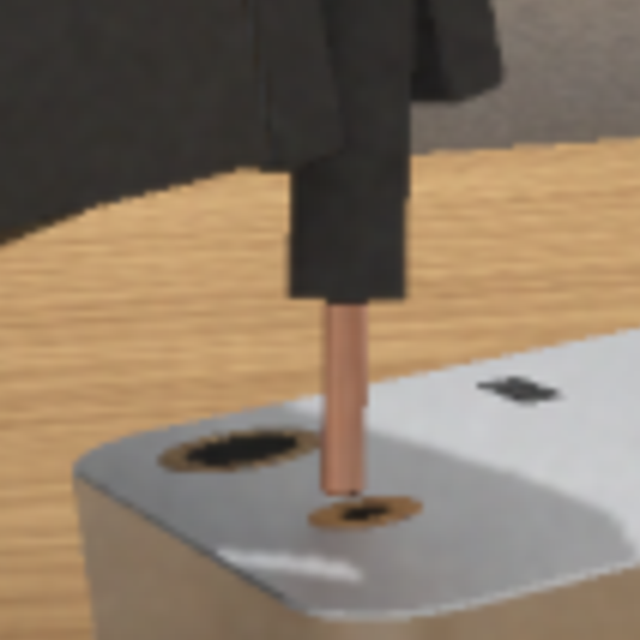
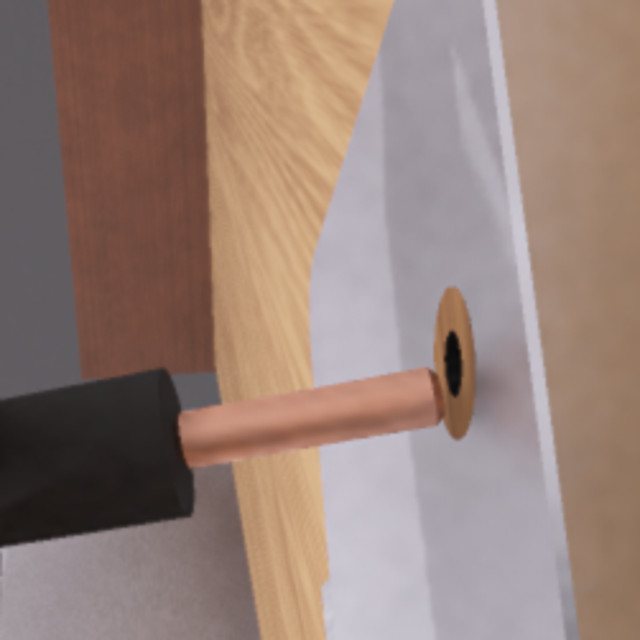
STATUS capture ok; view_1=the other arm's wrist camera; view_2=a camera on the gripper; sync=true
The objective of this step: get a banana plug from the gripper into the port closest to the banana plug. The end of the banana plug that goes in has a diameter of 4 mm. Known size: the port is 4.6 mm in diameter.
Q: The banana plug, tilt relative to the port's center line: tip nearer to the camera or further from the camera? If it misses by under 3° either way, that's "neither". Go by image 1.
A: Nearer
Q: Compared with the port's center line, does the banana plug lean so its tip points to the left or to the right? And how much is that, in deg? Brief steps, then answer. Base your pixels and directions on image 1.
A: Tip at (342, 496)
30 mm back along its center line: (350, 166)
If it were straight, that would be at (302, 172)
The difference has a component of 48.0 px to the right
At about 11.33 px/mm, that's 48.0 / 11.33 = 4.2 mm
Its back end leans asin(4.2 / 30) = 8° that way, so its tip points to the left
Final answer: Left, 8°
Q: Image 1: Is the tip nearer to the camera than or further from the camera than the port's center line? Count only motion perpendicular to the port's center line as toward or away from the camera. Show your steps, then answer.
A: Image 1: tip at (342, 496), port at (365, 512)
Image 2: tip at (441, 394), port at (453, 363)
Let g be the gap along the axis, d the offset away from image 1's camera, and s the offset to the right in image 1
s ≈ -1.8 mm
In image 1 it looks 1.8 mm out along the axis: 0.96 g + 0.26 d = 1.8
In image 2 it looks 2.0 mm across the axis (down is positive): 0.99 d - 0.1 s = 2.0
Solving: g = 1.4 mm, d = 1.8 mm
Final answer: Further
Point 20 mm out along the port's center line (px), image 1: (339, 297)
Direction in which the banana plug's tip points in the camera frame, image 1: [-0.03, 1.00, 0.03]
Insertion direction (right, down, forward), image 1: [0.09, 0.98, 0.19]
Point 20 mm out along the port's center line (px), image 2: (158, 380)
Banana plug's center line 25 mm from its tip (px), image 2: (82, 459)
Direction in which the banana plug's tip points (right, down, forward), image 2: [0.96, -0.18, -0.23]
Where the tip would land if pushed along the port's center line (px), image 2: (461, 393)
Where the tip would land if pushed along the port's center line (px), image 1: (344, 510)
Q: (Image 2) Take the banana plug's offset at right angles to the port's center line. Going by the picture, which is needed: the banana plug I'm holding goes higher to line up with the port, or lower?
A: higher
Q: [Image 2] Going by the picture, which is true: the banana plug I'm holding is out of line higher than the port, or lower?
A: lower
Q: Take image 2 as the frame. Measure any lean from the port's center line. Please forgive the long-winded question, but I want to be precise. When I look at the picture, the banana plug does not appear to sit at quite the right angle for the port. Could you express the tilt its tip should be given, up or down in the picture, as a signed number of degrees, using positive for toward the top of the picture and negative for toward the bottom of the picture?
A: -7°
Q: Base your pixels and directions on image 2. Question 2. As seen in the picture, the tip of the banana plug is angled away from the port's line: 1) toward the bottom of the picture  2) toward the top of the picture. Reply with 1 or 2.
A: 2
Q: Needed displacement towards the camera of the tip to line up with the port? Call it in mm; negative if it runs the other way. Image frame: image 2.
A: -1.6
